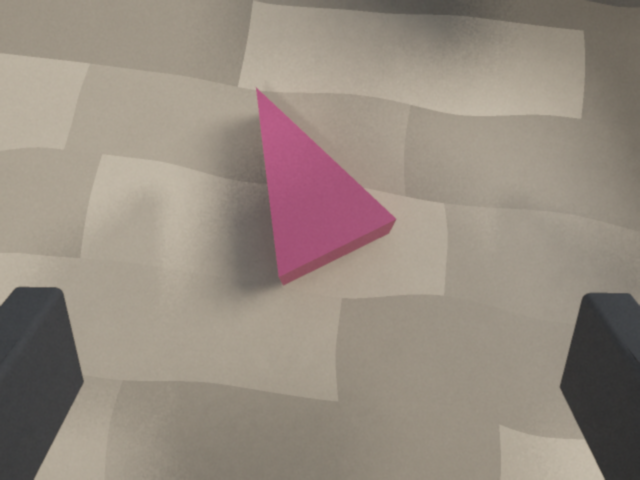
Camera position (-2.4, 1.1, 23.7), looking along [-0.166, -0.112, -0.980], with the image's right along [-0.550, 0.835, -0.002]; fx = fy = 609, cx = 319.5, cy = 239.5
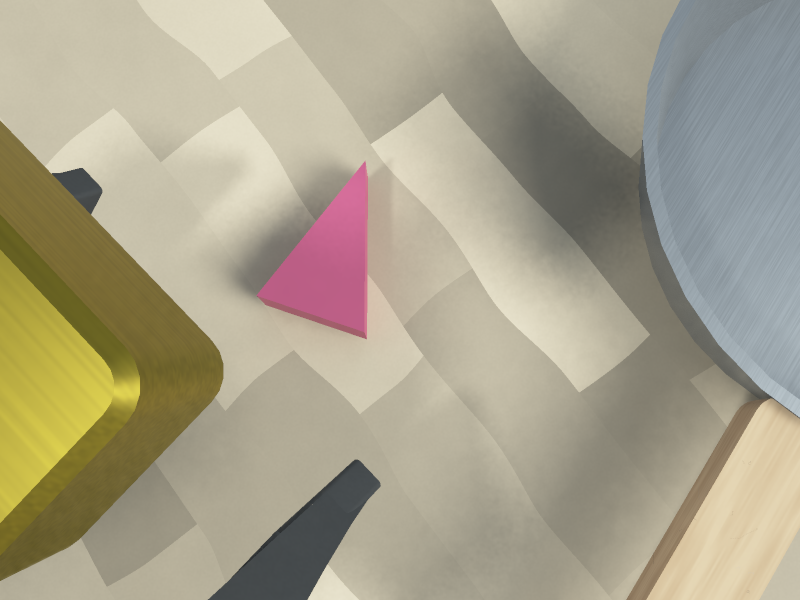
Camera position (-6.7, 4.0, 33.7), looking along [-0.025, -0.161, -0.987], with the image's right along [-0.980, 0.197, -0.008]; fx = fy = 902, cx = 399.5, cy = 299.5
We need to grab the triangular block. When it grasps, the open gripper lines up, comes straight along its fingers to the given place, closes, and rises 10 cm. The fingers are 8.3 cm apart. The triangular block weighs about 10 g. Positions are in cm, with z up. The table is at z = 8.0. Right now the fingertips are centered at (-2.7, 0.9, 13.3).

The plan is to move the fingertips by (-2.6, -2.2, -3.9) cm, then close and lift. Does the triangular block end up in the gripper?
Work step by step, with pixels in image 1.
Open fingertips: (133, 204) and (477, 208)
Their height above the table: 1.4 cm
Way in: clear.
The fingers overlap it by 1.0 cm from their tips.
Width at the pads: 2.9 cm
Once gripped, the pads press on it head-on.
Weight: about 10 g
Center of mass: (310, 200)
The pads can hold that.
Answer: Yes
